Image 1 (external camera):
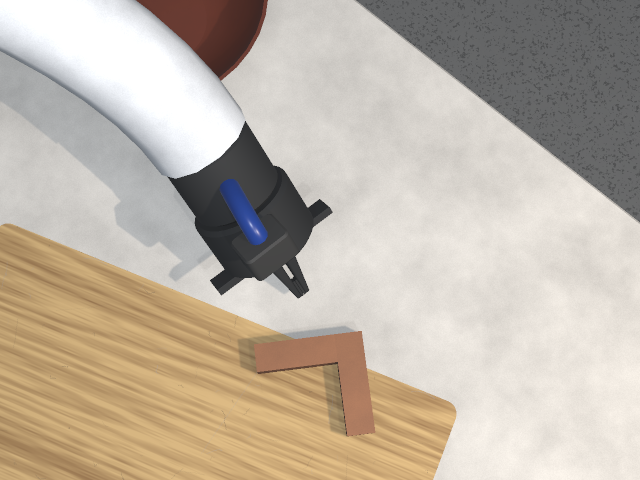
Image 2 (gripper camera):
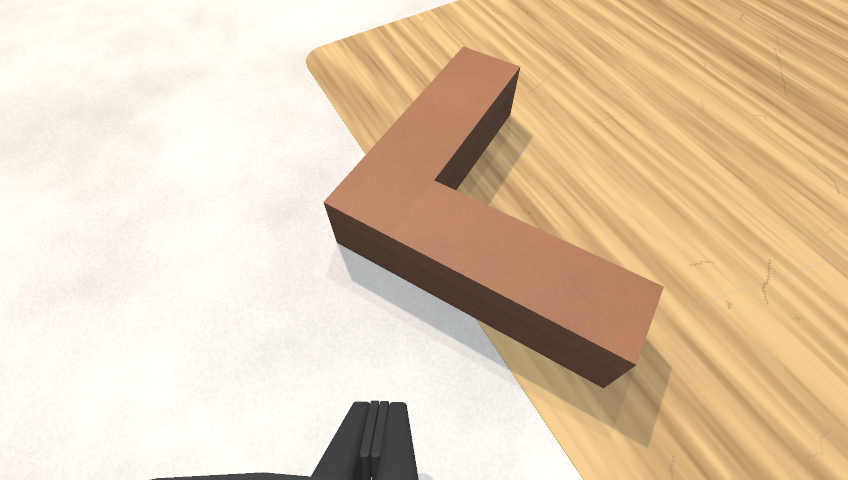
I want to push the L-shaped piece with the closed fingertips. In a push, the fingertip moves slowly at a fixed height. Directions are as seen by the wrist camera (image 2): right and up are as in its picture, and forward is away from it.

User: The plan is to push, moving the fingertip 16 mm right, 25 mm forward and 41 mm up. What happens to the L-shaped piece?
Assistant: It slides along with almost no turn.

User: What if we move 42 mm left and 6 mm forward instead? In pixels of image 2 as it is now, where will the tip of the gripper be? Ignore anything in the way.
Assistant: (196, 401)

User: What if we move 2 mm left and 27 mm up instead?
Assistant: (371, 284)
